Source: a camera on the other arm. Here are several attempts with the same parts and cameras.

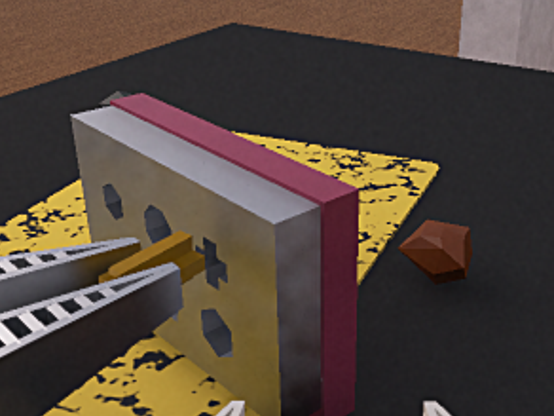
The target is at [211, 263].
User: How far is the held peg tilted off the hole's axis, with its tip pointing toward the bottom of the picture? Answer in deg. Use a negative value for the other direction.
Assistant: -7
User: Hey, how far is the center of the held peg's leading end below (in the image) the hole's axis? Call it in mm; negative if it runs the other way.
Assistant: -6
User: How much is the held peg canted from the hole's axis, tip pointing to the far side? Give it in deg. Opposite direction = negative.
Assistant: 10
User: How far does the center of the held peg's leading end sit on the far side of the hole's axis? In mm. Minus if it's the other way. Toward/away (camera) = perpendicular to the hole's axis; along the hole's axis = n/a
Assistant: -4
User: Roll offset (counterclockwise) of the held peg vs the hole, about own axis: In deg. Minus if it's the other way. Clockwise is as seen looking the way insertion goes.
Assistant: -4
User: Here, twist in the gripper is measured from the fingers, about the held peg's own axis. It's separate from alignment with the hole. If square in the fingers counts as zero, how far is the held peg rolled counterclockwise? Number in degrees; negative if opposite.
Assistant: -4

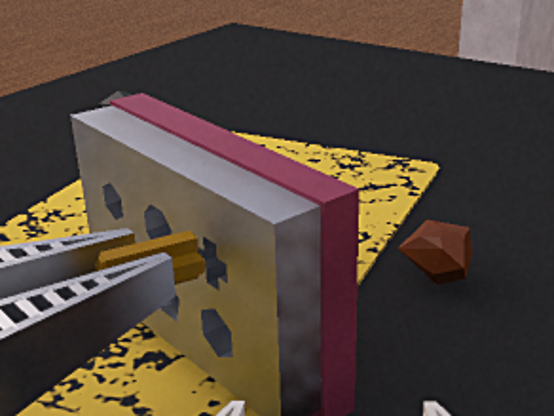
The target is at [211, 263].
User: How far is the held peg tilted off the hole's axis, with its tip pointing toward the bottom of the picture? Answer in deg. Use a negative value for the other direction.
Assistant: 7
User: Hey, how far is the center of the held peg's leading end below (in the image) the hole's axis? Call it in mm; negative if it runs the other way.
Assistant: -5
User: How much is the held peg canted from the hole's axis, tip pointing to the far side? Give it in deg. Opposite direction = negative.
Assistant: -10
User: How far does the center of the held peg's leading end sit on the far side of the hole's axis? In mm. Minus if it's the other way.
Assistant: -3
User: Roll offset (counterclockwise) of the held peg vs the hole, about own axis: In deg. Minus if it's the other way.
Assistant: -5
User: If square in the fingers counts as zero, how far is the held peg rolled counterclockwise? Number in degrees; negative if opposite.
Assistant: -6

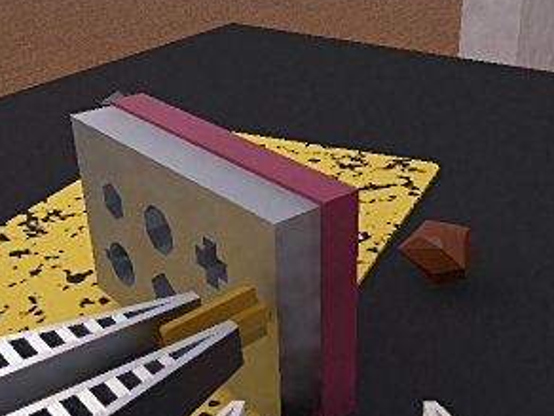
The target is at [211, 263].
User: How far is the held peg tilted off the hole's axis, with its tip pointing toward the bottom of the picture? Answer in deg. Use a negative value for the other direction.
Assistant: -2
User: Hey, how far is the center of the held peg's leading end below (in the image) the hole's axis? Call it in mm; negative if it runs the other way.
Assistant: 20
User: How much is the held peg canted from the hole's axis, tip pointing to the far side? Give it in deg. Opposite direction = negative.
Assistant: -4
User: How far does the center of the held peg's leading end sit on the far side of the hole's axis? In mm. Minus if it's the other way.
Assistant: -26
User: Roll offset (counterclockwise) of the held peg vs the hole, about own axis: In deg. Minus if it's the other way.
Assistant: 19
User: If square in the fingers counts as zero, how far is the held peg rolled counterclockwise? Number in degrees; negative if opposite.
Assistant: 19

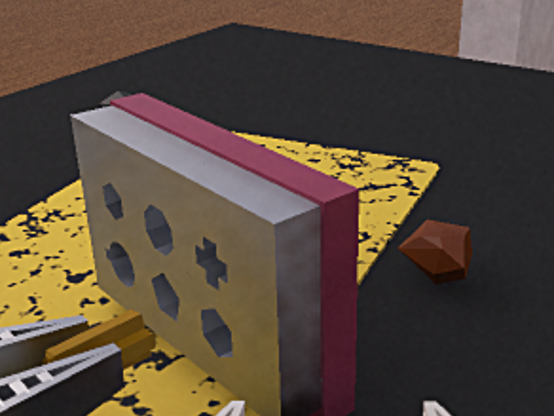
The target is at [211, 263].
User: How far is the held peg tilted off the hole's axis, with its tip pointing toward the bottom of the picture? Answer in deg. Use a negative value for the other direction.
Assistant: -3
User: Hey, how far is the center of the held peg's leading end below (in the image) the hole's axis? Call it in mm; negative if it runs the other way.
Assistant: 12
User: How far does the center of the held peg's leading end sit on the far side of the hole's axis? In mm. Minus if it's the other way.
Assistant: 9
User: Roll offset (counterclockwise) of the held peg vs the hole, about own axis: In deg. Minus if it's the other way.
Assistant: 7
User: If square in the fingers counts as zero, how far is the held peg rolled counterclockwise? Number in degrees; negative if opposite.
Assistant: 7

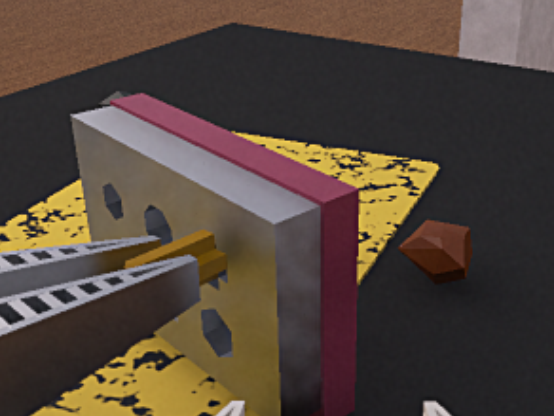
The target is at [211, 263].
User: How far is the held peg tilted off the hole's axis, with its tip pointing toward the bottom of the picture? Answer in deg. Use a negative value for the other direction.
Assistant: -2
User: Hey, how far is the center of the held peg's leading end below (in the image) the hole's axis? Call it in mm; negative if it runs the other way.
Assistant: -3
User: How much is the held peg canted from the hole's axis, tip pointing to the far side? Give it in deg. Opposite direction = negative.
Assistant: 3
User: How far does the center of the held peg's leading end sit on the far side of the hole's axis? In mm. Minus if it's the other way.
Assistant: -10
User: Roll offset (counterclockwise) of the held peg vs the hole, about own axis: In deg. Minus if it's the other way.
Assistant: 2
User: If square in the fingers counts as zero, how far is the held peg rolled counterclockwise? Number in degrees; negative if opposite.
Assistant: -2

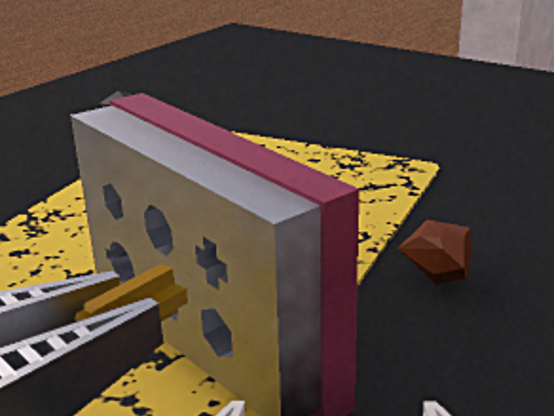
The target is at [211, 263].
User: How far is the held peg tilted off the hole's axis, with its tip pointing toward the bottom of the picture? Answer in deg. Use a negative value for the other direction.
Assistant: -6
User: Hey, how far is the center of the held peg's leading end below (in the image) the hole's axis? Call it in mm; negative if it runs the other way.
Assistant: 2
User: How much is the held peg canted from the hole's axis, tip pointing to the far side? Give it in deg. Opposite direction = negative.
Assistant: 9
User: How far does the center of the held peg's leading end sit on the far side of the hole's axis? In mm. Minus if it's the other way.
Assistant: -5
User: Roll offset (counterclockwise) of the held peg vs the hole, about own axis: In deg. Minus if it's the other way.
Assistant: 1
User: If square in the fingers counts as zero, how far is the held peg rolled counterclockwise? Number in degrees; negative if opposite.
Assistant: 0

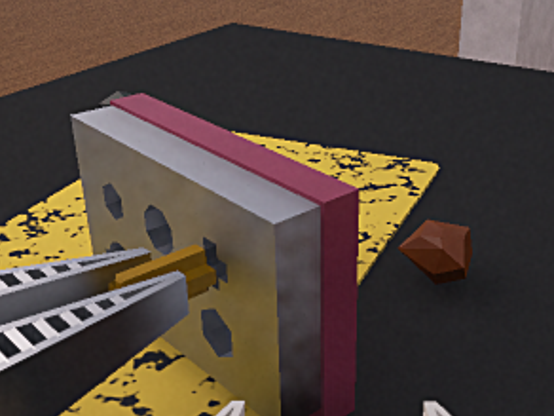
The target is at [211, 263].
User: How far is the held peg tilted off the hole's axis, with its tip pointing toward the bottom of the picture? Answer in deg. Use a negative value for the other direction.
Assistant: 0
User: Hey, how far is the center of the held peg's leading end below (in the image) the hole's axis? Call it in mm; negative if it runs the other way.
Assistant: 0
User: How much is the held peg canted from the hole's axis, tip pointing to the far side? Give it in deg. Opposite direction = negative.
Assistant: 0
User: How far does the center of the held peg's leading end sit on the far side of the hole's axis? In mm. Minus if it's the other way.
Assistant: 0
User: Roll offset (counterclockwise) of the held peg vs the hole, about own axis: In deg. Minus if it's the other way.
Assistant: 0
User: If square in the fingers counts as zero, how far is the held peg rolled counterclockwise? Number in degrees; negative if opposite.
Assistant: 0

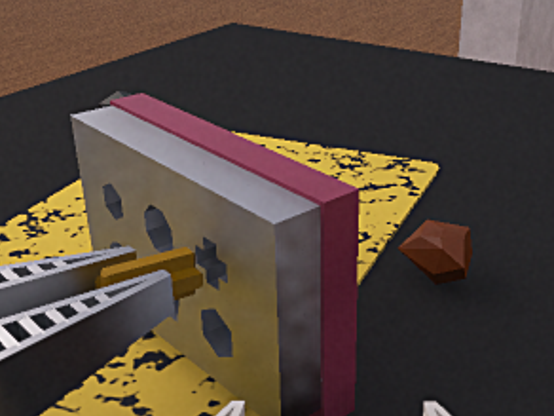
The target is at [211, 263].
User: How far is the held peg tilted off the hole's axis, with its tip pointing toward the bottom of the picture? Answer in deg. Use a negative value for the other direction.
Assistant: 6
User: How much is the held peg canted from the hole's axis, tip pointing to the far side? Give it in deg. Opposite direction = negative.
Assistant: -2
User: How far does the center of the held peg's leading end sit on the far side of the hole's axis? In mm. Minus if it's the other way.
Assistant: 5
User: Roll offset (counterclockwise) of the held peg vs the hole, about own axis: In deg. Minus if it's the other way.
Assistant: 0
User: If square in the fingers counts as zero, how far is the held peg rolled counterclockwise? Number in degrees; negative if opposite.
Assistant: 0
